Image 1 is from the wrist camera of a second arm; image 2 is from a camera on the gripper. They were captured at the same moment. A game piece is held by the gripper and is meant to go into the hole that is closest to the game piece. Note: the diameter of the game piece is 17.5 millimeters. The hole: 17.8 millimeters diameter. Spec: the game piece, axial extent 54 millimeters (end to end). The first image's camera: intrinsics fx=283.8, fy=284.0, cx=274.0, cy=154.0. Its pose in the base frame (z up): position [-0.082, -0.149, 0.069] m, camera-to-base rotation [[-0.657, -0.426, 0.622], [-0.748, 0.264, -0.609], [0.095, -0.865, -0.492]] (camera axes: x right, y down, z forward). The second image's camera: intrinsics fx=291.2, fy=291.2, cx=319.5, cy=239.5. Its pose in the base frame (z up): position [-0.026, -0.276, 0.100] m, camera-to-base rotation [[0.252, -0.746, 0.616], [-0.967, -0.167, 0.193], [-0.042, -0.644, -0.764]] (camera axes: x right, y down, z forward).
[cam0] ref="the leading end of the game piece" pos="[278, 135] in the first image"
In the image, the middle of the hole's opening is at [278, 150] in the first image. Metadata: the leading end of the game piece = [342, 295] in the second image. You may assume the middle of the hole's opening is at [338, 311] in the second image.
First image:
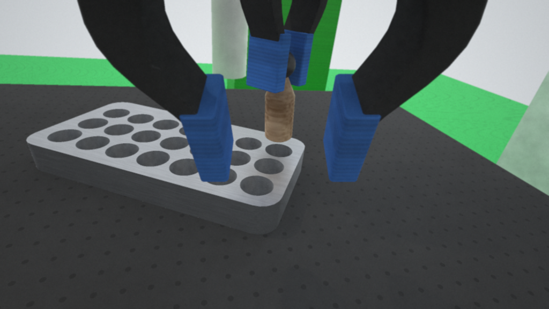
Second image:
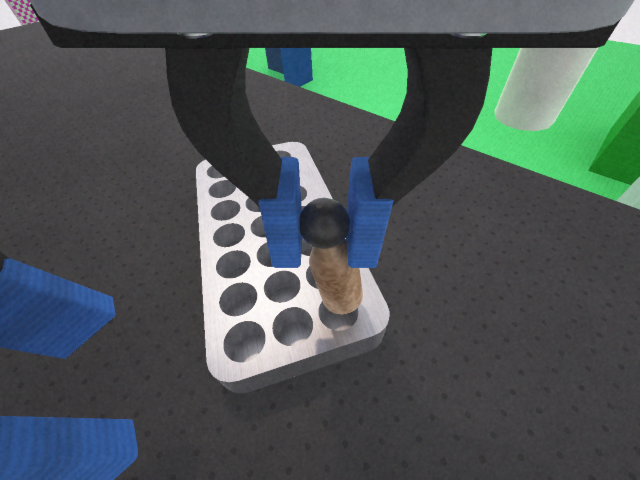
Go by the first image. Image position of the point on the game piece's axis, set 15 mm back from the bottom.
[279, 114]
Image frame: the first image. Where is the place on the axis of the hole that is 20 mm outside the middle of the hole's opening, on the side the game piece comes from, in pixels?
[282, 121]
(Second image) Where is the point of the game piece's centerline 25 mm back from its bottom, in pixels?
[334, 262]
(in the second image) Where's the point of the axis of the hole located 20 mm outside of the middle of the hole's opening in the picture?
[338, 288]
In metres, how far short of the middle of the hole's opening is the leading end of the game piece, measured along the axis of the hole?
0.0093 m
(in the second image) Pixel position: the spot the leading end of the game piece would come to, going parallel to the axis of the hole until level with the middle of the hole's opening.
[342, 305]
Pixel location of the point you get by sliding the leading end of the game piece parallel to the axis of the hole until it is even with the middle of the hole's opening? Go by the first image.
[276, 147]
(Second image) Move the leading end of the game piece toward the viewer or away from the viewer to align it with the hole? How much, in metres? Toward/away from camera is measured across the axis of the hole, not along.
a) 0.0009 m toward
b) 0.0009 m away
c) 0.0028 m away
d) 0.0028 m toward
d
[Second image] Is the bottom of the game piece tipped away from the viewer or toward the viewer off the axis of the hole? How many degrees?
1° away
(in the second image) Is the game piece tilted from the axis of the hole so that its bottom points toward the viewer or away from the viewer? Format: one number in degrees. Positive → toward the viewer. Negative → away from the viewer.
-1
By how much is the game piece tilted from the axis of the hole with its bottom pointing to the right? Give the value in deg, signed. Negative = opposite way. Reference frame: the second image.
+8
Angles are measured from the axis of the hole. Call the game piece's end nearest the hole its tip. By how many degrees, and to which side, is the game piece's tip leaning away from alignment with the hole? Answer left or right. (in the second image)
8 degrees, right
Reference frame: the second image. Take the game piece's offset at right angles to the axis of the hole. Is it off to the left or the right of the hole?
right
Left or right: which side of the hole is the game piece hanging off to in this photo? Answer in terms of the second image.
right
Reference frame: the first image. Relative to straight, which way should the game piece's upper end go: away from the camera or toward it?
Its upper end should go away from the camera.
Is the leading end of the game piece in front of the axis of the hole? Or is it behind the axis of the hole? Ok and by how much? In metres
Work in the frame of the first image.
0.0029 m behind
